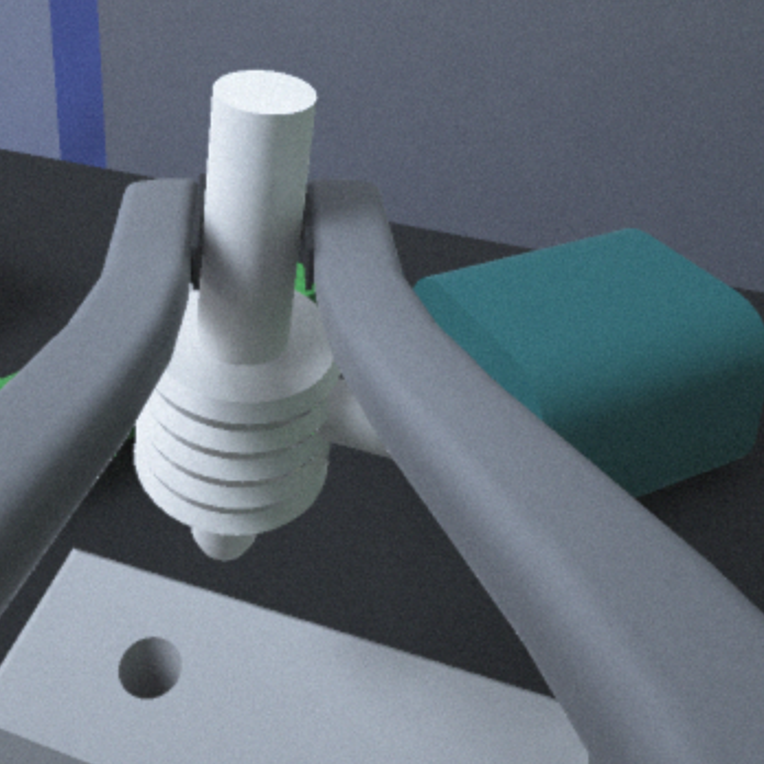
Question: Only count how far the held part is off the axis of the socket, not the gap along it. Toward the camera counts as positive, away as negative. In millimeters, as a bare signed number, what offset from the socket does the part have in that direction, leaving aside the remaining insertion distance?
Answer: 1.7
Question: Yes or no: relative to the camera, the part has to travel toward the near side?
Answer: No
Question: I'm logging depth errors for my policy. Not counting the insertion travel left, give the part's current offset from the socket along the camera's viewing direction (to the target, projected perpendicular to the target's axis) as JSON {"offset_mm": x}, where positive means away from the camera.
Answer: {"offset_mm": -1.7}
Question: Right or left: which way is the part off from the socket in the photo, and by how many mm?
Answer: Right, 9.3 mm
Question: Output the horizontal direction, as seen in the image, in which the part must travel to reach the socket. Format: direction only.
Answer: left
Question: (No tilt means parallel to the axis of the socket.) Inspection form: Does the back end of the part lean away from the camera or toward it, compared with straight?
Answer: The back end leans 3° toward the camera.
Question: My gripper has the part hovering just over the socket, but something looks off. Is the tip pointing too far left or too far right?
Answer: Too far left.
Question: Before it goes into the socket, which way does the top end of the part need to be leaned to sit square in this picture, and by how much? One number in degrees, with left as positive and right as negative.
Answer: 4°
